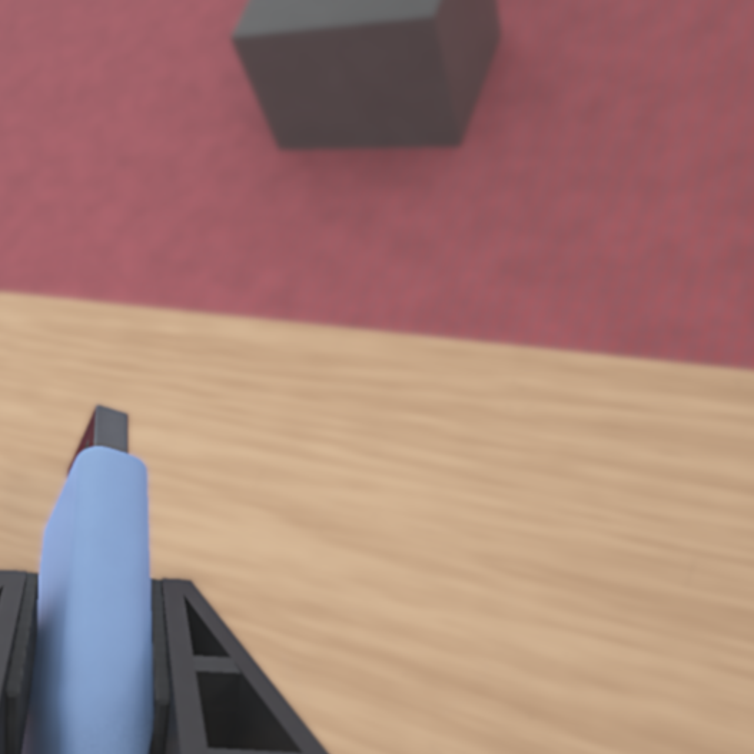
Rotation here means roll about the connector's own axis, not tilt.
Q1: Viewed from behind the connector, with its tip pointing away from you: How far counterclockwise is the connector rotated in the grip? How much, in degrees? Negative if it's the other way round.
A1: -17.6

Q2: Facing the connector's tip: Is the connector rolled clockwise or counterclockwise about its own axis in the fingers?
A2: counterclockwise

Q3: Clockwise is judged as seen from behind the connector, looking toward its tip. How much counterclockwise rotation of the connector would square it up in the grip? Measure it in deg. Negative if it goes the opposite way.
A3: 17.6
